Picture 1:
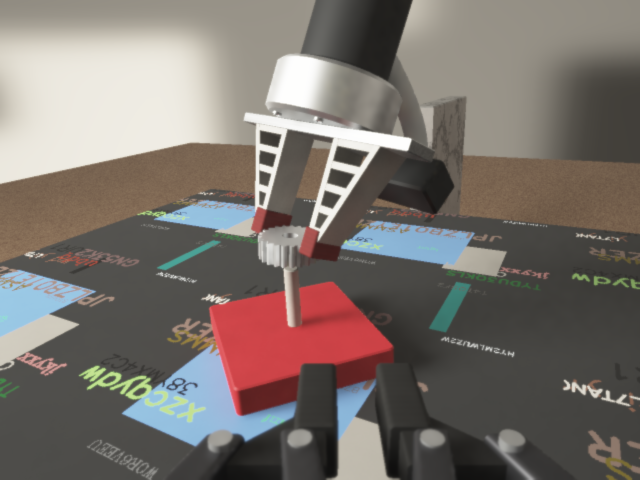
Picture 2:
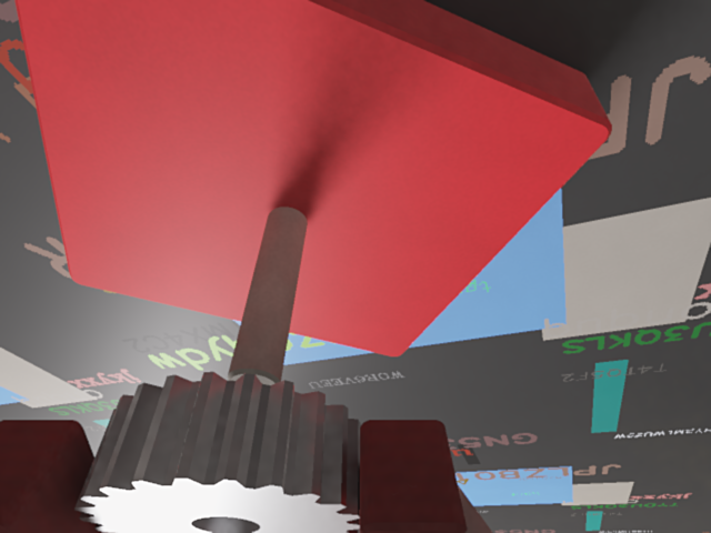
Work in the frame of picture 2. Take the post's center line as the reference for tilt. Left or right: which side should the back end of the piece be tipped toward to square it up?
Left

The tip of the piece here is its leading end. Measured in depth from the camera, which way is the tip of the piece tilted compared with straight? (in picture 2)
Away from the camera
